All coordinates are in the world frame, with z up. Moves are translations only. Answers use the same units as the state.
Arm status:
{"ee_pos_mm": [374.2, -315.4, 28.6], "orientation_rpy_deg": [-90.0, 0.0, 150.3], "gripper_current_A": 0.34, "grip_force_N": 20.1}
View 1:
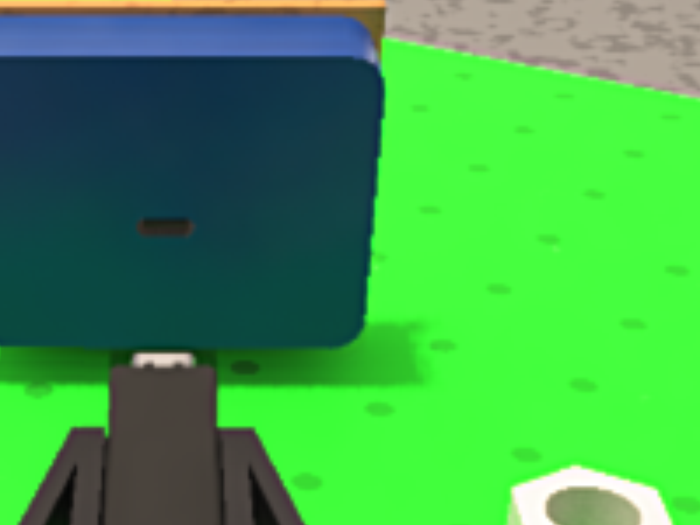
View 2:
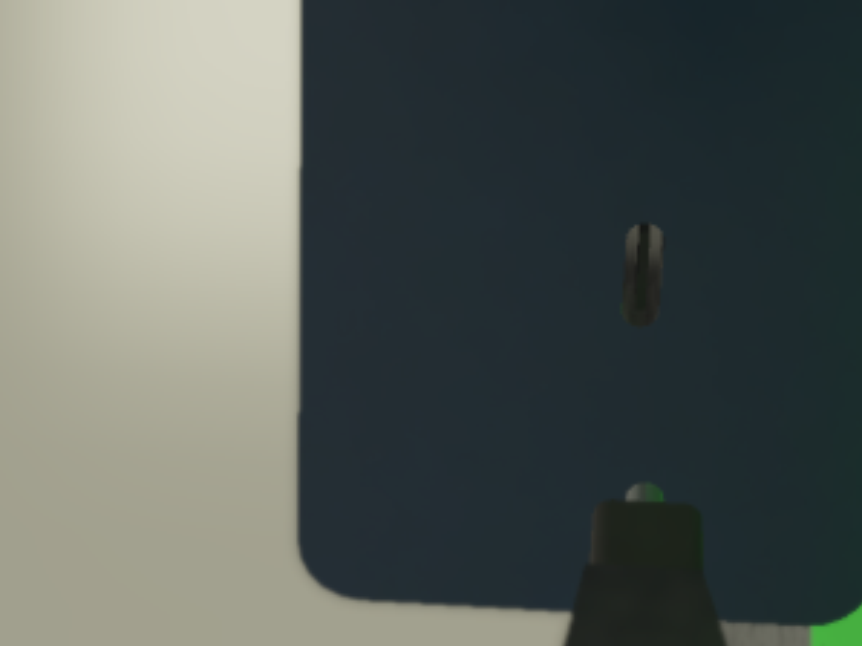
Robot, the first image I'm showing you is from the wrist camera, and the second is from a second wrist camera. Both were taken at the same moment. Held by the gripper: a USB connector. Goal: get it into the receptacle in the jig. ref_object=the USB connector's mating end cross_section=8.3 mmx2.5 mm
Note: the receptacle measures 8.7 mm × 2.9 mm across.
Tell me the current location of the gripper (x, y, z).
[374.2, -315.4, 28.6]
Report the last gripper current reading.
0.34 A
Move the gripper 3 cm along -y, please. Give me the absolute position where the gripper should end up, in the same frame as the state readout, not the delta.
[374.2, -345.4, 28.6]
